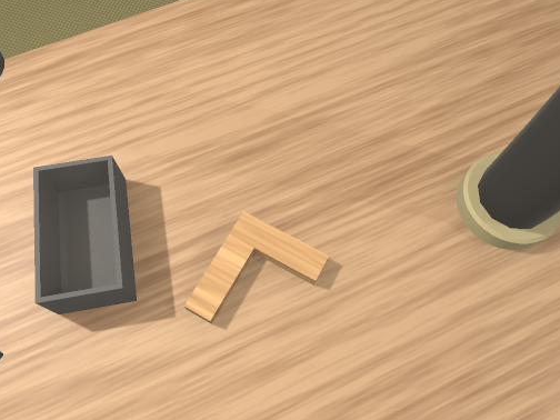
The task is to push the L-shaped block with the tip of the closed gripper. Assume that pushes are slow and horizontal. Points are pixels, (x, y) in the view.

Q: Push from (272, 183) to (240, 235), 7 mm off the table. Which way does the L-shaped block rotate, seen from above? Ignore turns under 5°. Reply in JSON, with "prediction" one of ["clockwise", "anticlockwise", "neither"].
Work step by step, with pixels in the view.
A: In the view, it goes mostly down.
The center of mass is at (252, 261).
The push's line passes left of the center of mass.
Pushing down, left of the center of mass, turns it counterclockwise.
Answer: {"prediction": "anticlockwise"}
